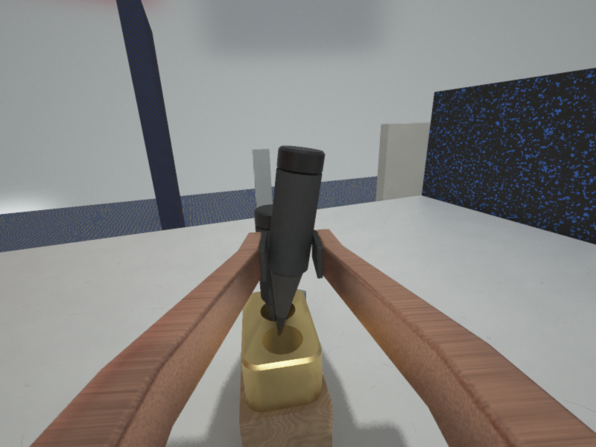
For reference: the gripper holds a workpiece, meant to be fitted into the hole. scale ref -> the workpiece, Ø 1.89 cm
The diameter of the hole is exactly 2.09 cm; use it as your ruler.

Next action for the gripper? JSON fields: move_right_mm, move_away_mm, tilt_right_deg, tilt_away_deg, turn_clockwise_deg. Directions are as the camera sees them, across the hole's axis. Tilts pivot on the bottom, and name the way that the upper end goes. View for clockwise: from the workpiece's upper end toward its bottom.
{"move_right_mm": 1.1, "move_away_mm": 0.6, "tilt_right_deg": -8, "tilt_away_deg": 1, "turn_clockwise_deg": 0}

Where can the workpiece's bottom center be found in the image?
(279, 328)

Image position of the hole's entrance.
(282, 338)

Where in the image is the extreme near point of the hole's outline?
(283, 354)

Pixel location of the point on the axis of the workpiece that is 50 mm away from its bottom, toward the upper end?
(291, 238)

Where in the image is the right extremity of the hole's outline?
(302, 337)

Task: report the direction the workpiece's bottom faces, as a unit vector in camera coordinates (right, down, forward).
[-0.12, 0.93, 0.33]

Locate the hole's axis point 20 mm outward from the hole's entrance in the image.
(280, 306)

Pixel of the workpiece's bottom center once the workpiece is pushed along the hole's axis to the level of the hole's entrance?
(280, 339)
